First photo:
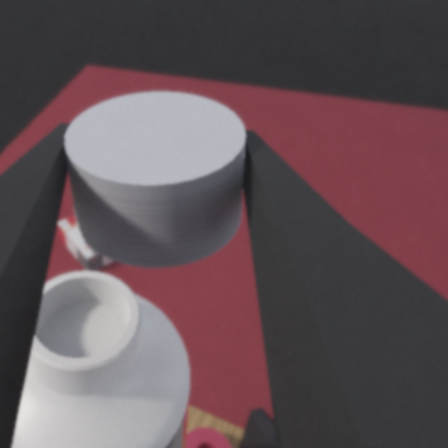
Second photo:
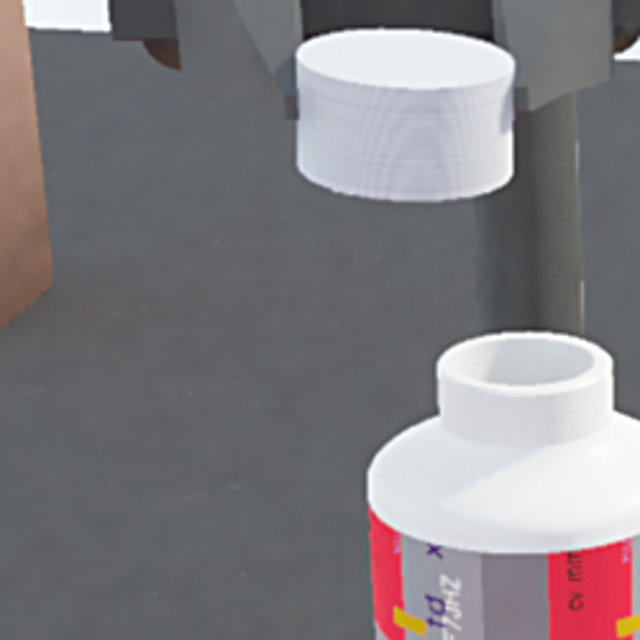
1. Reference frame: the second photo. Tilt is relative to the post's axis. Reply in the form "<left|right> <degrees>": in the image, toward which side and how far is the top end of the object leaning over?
right 3

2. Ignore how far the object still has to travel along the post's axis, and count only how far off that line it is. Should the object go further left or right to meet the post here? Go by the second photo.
right
